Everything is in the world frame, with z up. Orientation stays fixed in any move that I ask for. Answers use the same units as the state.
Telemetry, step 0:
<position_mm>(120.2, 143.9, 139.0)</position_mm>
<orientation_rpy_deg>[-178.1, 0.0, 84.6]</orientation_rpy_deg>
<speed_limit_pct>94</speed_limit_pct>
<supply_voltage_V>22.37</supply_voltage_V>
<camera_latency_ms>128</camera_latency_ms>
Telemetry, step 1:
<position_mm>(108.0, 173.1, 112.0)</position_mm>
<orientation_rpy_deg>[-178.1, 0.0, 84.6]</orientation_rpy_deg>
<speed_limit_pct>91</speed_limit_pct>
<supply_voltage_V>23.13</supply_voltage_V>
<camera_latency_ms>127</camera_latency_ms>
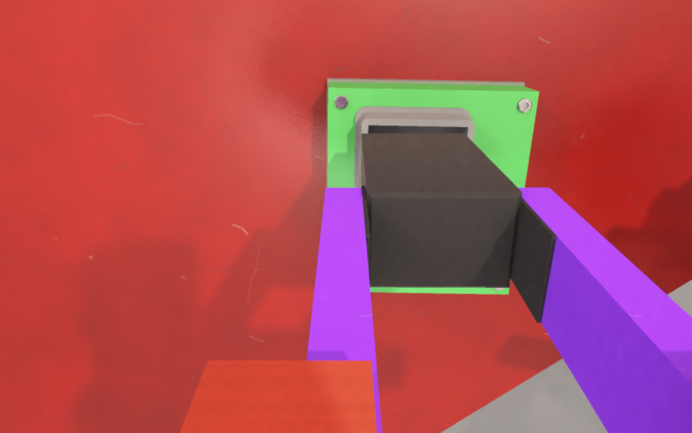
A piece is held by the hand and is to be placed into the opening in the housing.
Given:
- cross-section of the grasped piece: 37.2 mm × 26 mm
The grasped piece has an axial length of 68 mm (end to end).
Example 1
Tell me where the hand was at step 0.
(120.2, 143.9, 139.0)
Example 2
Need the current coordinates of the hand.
(108.0, 173.1, 112.0)
